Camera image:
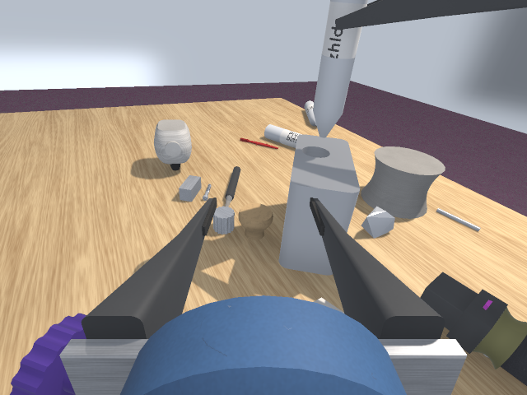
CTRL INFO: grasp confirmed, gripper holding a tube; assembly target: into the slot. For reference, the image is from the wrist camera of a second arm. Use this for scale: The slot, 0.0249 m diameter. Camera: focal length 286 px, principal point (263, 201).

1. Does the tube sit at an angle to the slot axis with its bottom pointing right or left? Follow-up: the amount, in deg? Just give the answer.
0°
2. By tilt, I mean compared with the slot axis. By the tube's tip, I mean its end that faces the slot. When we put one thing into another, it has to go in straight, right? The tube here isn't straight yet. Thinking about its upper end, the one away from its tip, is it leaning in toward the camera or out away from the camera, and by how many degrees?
In toward the camera, 4 degrees.
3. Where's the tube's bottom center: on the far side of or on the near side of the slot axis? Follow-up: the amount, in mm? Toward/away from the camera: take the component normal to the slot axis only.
Can't tell exactly from this view: somewhere between 2.0 mm to the near side and 8.0 mm to the far side. I'd look again from closer, or from another side.
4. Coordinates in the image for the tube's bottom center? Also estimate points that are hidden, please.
(322, 136)
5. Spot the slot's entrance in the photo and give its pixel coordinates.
(316, 151)
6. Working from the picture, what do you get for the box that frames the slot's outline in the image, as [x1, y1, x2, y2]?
[302, 146, 329, 157]
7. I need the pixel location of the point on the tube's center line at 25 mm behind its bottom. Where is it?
(328, 107)
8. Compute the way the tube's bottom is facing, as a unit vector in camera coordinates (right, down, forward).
[-0.05, 0.79, 0.61]
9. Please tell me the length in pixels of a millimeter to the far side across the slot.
0.4
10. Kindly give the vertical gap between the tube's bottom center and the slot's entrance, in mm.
14.2
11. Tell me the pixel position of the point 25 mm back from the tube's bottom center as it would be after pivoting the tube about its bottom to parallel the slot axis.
(328, 107)
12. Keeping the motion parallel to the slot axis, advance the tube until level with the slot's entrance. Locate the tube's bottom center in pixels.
(319, 151)
